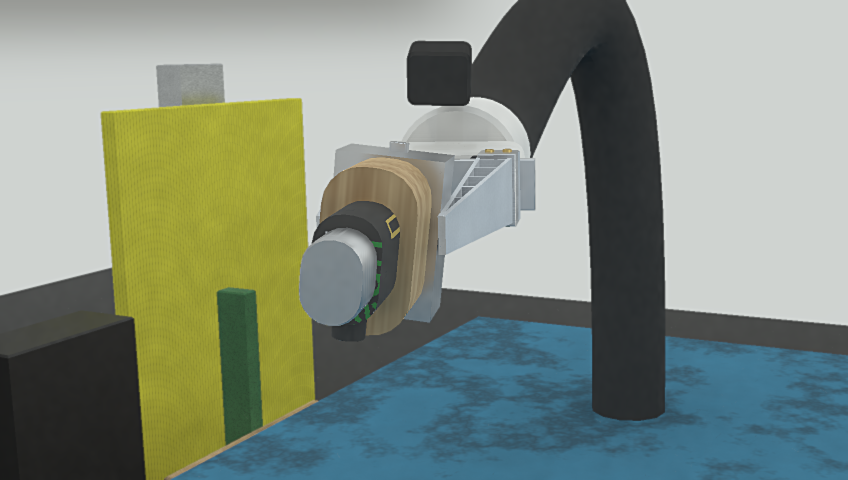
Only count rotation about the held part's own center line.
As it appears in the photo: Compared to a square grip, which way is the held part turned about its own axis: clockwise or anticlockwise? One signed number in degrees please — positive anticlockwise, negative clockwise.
-7

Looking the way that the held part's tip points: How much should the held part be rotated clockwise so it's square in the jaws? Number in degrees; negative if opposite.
7

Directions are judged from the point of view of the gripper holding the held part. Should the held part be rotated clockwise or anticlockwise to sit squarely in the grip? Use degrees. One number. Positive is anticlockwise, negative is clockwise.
-7

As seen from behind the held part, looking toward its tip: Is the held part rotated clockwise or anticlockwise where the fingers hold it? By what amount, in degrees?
anticlockwise, 7 deg
